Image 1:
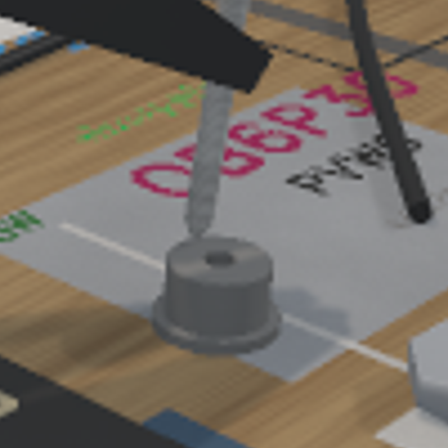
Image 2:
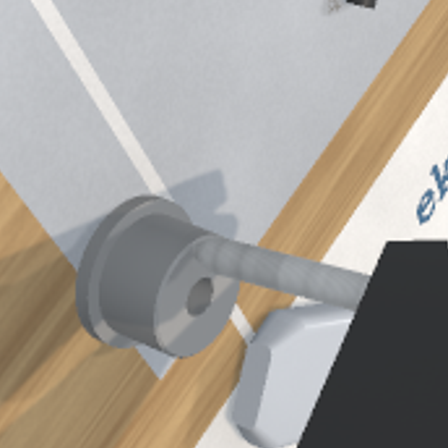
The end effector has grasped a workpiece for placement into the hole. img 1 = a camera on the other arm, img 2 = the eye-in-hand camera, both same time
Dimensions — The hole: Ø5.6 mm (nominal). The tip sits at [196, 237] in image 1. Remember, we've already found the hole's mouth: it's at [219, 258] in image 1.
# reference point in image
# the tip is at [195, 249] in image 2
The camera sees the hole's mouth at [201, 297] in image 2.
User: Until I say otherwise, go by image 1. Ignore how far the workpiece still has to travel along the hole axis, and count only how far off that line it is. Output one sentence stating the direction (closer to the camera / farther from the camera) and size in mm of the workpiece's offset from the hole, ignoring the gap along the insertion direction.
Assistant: The workpiece is 7 mm farther from the camera.

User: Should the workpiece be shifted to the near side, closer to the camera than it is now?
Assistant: Yes

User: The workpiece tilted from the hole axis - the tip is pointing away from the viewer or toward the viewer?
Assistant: Toward

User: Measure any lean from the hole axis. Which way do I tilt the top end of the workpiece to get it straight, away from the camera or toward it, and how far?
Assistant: Toward the camera, 5 degrees

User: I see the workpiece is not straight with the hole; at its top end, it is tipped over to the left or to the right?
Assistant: It is tipped to the right.

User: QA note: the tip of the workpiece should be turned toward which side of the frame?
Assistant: Right
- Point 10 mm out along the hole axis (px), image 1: [222, 204]
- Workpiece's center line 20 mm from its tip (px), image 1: [213, 127]
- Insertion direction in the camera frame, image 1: [0.01, 0.90, 0.44]
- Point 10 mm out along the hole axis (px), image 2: [258, 321]
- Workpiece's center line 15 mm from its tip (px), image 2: [292, 275]
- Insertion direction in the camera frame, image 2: [-0.86, -0.32, 0.39]
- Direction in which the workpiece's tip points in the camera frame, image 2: [-0.92, -0.23, 0.32]
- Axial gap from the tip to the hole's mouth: 0 mm
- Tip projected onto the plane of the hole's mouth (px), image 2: [194, 249]
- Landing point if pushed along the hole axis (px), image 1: [195, 238]
